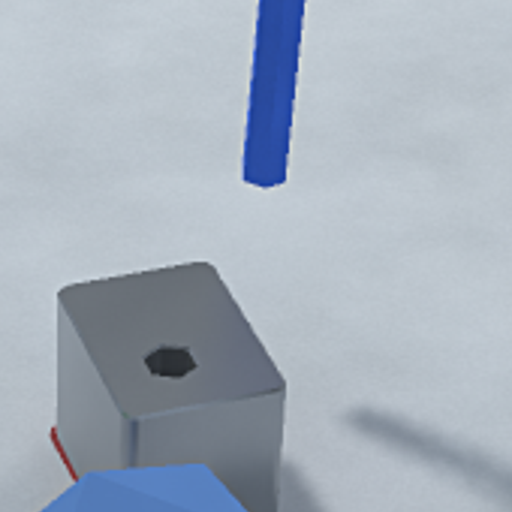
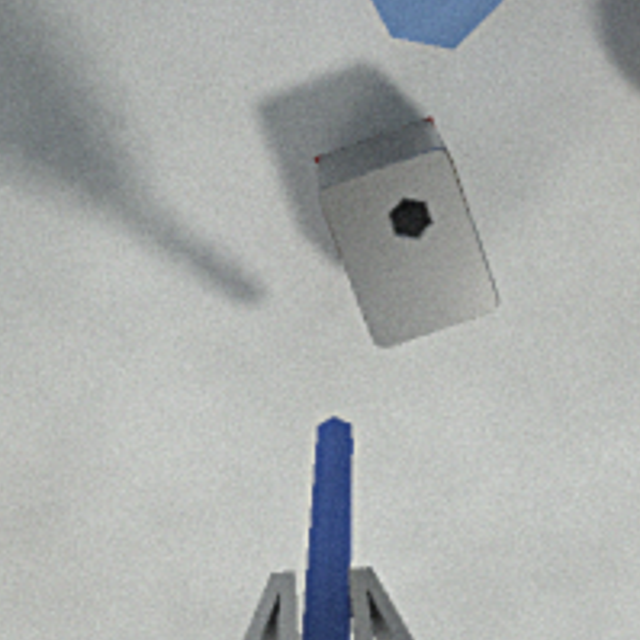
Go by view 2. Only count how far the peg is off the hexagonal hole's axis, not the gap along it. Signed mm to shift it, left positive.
-20.2 mm
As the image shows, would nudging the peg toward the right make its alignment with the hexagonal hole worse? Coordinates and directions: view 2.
No
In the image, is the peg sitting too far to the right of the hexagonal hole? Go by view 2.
No
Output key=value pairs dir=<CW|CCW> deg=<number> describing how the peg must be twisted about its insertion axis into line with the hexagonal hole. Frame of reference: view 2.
dir=CCW deg=18
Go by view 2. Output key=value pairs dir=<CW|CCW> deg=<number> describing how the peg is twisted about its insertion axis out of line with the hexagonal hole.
dir=CW deg=18
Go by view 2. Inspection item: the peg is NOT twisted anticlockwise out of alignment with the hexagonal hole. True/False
True
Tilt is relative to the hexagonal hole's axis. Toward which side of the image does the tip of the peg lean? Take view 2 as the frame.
Right
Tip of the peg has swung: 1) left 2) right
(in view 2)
2
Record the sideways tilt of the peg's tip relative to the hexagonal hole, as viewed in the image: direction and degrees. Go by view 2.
Right, 2°
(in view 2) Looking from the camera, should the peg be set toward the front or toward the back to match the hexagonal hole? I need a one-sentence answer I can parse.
It should be set toward the front.
